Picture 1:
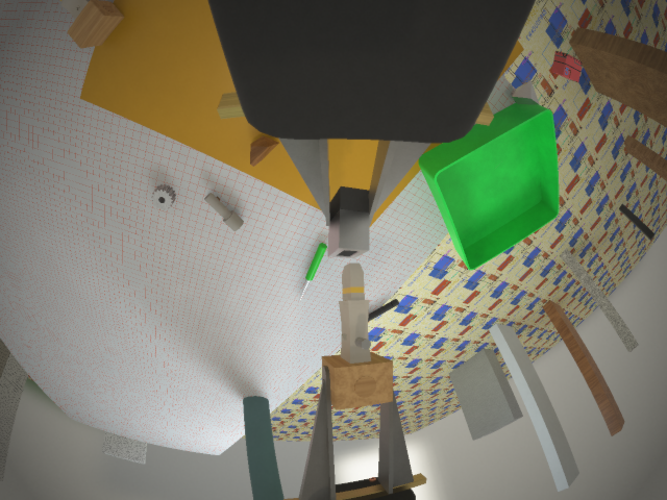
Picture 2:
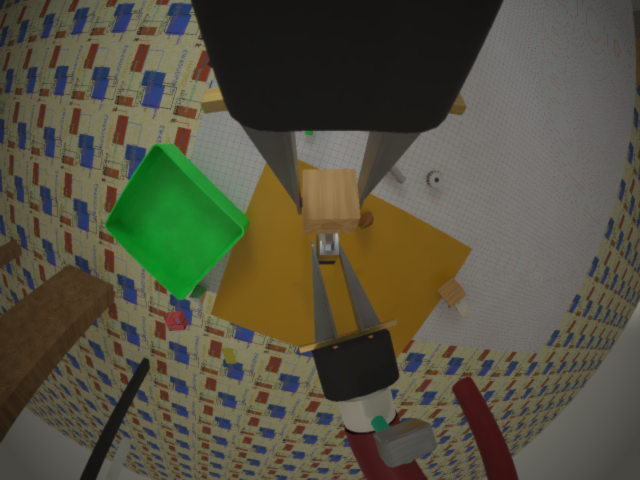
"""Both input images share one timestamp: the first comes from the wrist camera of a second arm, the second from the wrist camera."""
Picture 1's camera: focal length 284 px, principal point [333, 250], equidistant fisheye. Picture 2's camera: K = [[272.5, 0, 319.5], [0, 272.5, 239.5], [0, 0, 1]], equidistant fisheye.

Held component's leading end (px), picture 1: [351, 264]
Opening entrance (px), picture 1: [347, 253]
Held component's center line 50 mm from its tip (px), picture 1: [354, 348]
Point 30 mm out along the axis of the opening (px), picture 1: [345, 304]
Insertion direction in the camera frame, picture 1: [0.03, -0.98, 0.20]
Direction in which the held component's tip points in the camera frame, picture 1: [-0.03, -0.98, 0.18]
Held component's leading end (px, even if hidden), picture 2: [326, 237]
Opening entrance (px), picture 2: [329, 240]
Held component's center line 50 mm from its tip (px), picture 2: [328, 213]
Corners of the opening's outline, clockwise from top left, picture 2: [324, 230], [333, 230], [334, 250], [324, 250]
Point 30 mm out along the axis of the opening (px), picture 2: [333, 228]
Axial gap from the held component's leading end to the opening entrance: 6 mm
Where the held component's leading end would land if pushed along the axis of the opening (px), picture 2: [325, 239]
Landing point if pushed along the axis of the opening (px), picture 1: [352, 254]
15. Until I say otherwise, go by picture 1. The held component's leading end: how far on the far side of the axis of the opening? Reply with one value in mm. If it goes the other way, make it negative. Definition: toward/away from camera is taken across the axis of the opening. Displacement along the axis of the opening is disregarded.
1
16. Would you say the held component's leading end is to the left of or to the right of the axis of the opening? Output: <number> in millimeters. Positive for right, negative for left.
3
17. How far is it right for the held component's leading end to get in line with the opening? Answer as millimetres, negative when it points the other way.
-3
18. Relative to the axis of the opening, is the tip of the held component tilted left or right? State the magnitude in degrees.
Left, 4°
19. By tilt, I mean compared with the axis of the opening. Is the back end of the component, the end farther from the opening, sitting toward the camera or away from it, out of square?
Away from it
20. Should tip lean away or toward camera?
away
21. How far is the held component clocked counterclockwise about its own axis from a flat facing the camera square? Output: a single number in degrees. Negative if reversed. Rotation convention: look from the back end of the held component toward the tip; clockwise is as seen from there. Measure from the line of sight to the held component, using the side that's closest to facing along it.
-17
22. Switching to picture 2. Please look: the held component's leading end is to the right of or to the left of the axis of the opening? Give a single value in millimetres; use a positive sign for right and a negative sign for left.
-3
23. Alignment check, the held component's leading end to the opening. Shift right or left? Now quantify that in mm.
Right, 3 mm
